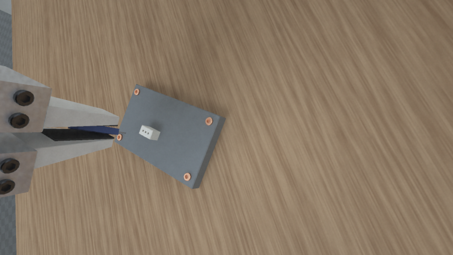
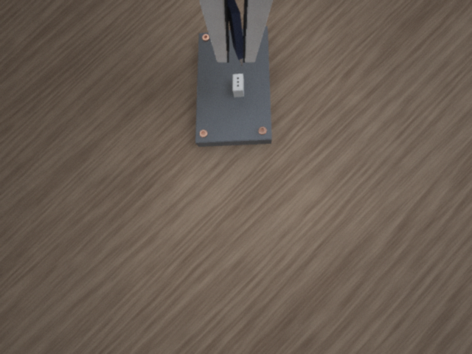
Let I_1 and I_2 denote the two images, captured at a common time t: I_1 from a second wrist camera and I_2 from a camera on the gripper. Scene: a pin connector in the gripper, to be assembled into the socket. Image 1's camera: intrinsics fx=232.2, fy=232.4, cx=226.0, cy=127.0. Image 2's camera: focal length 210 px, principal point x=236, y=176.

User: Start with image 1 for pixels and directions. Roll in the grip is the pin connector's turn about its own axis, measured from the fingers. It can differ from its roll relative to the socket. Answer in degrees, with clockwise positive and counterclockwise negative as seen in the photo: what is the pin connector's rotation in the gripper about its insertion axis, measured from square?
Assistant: -18°
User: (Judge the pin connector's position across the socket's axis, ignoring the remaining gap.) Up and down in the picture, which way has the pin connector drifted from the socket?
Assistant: Down
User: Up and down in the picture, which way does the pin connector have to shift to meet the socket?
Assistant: Up
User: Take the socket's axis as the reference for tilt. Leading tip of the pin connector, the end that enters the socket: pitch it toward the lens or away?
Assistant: Toward the lens
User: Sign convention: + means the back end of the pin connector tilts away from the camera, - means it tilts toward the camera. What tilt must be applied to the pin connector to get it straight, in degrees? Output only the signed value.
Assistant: +2
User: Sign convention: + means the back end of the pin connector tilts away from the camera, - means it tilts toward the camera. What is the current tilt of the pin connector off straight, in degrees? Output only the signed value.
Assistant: -2
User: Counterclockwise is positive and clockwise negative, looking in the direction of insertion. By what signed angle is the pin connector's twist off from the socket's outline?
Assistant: +18°
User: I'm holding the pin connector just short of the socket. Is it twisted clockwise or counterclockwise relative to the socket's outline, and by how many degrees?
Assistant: Counterclockwise, 18 degrees.
